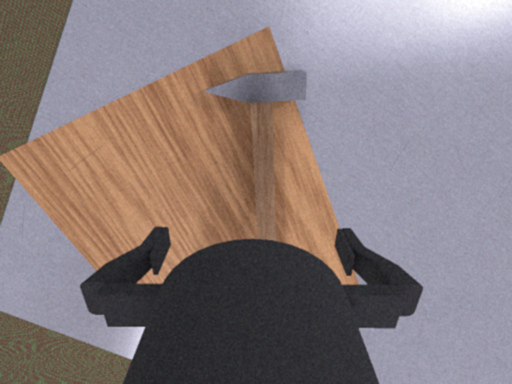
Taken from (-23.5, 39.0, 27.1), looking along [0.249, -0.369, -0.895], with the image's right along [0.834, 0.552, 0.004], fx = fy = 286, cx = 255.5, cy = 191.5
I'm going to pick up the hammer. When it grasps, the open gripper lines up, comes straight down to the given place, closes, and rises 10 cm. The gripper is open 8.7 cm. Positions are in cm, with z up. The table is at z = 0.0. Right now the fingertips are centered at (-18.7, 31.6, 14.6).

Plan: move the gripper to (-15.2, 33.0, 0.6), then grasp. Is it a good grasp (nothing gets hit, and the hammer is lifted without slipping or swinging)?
No

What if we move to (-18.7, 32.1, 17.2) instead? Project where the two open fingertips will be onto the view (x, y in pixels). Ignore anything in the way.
(159, 261) and (358, 263)

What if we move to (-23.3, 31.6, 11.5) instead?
(112, 168) and (262, 170)

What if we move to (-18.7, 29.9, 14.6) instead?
(156, 257) and (314, 258)

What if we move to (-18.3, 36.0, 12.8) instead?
(223, 160) and (387, 162)
